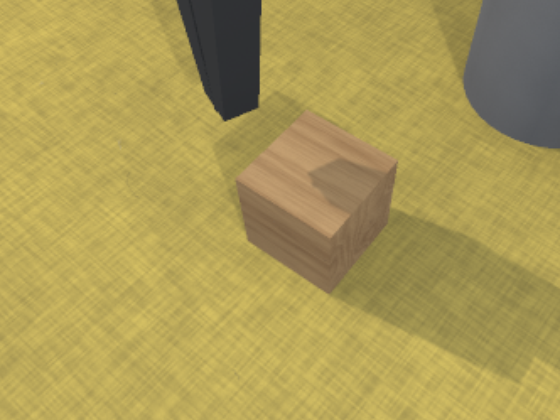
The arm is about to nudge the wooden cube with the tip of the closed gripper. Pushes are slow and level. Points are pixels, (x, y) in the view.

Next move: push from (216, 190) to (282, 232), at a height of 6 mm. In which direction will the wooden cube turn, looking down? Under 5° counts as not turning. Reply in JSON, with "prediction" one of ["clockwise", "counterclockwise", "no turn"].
{"prediction": "counterclockwise"}
